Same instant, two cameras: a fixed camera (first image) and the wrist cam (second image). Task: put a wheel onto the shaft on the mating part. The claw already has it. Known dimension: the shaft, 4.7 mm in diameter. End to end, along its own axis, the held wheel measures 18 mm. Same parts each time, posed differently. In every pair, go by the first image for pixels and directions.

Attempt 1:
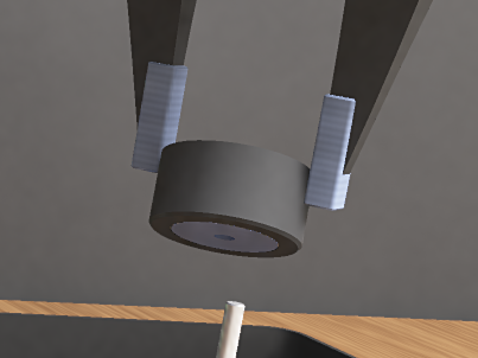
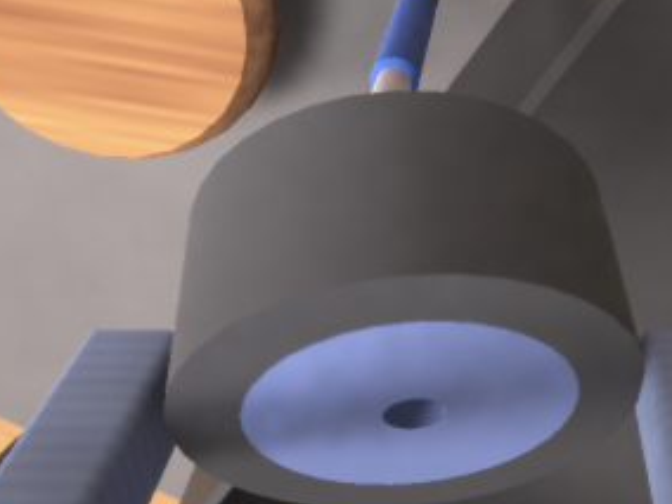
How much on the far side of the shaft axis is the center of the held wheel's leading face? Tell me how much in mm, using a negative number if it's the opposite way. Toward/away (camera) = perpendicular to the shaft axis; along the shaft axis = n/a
0.9
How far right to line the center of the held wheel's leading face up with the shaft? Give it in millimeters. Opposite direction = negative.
5.6
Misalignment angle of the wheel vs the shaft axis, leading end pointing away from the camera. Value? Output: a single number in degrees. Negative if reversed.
-21.4
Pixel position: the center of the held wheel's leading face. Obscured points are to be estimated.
(224, 237)
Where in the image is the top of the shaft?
(235, 303)

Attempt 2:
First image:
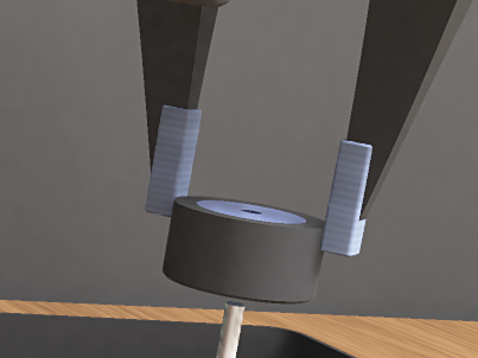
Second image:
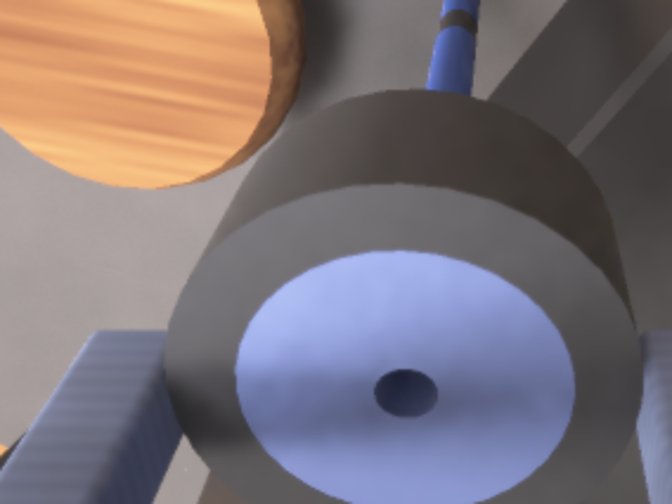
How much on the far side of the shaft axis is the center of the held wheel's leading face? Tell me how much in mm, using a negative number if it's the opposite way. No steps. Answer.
0.0
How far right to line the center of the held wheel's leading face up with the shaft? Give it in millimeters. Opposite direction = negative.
0.2
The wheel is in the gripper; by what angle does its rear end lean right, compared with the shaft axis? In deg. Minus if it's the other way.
-0.3
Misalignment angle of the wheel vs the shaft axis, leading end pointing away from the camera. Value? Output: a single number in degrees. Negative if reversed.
0.2
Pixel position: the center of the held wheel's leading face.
(238, 285)
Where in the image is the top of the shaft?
(235, 303)

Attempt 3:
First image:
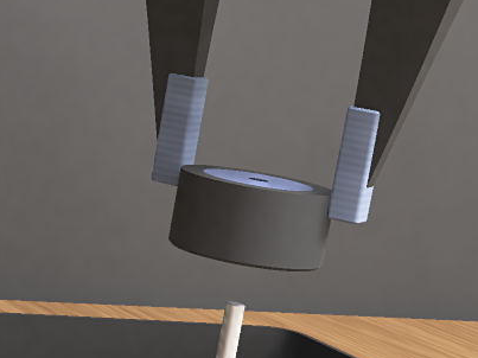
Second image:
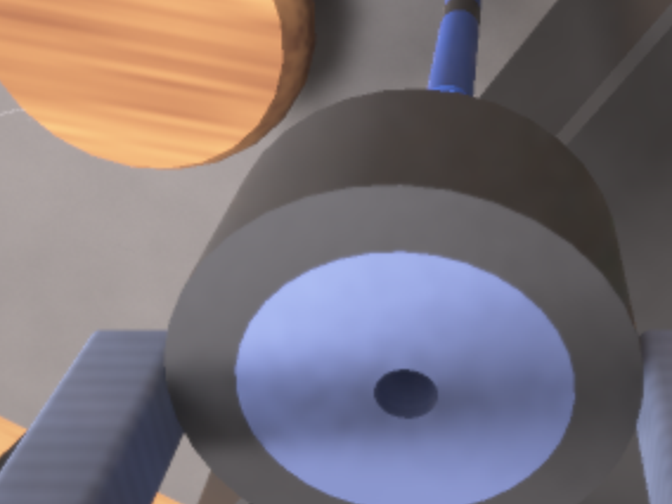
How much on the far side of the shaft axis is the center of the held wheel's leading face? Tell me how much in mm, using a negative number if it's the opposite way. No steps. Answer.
0.0
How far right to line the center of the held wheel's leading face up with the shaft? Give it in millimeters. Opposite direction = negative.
0.0
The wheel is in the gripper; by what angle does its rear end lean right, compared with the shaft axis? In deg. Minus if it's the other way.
0.0
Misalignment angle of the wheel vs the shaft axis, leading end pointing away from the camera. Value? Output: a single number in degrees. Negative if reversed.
0.0
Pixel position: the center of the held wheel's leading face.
(244, 254)
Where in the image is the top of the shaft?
(235, 303)

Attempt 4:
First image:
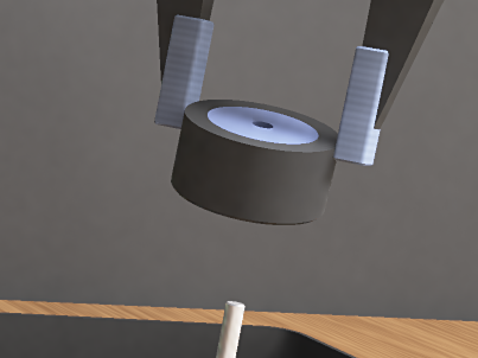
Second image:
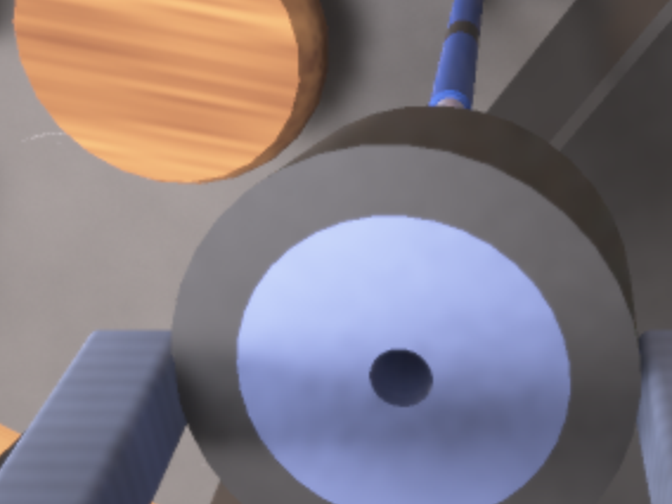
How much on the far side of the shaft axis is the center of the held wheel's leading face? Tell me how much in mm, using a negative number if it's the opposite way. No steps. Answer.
0.6
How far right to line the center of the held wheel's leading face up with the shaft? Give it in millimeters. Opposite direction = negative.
1.9
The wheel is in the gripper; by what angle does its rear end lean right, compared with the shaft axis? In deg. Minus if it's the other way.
1.9
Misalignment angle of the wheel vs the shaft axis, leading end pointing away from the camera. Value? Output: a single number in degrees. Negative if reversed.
11.2
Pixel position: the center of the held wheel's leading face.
(247, 197)
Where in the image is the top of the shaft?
(235, 303)

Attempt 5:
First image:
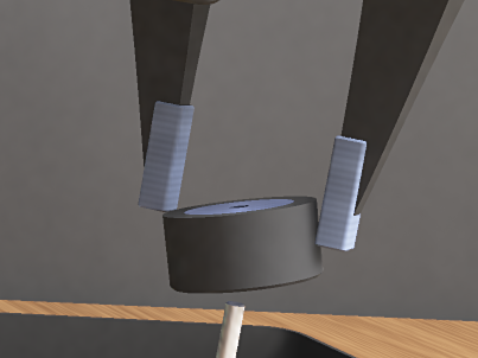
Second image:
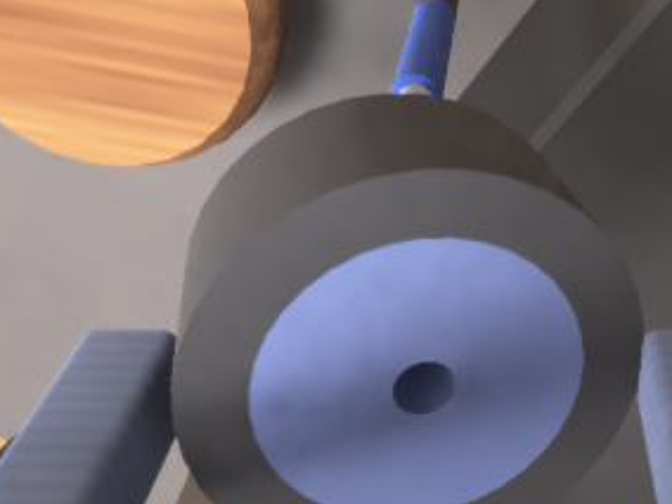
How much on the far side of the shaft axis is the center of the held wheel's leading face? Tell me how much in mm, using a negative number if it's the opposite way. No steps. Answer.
5.1
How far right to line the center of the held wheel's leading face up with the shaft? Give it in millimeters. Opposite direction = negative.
-1.6
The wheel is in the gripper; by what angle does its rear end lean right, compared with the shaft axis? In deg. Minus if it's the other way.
-15.8
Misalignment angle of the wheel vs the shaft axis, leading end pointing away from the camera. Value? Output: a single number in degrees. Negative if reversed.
-1.3
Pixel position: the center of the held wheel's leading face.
(246, 280)
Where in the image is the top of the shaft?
(235, 303)
